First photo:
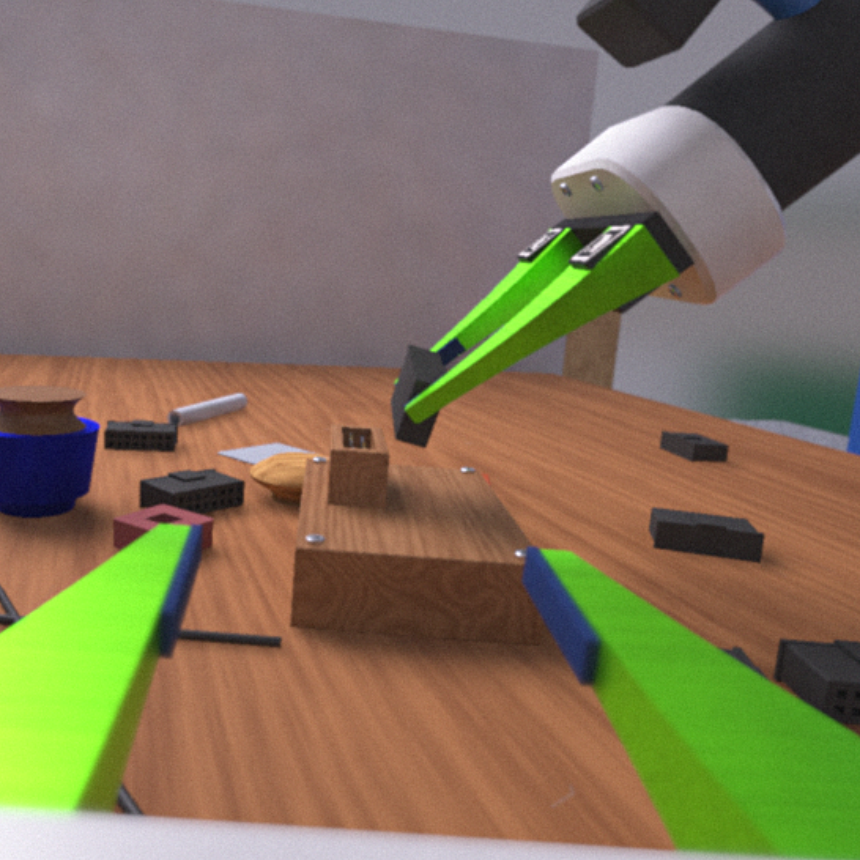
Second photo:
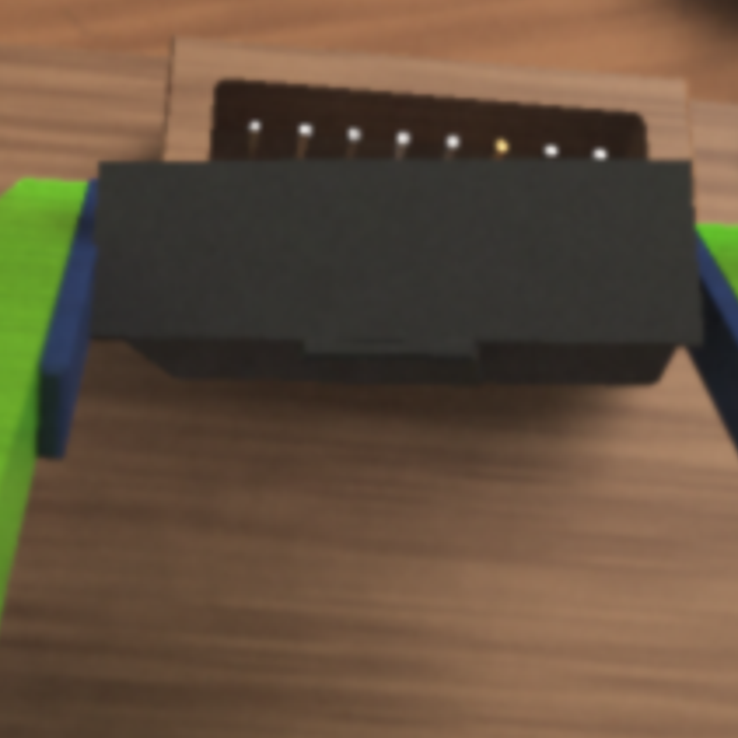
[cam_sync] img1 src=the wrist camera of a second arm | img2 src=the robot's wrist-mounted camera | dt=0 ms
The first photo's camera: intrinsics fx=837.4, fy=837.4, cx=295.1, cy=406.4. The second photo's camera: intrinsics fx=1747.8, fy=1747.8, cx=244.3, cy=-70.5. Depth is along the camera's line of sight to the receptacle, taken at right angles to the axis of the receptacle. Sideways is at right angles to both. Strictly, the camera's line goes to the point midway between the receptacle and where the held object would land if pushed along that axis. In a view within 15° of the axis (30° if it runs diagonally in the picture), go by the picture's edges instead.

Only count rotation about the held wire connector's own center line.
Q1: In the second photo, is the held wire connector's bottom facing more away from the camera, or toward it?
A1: away
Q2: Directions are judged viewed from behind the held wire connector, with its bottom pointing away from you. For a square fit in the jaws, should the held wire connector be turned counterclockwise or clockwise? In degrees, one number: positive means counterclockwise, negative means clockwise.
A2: -2
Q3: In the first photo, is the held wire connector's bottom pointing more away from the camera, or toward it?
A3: away
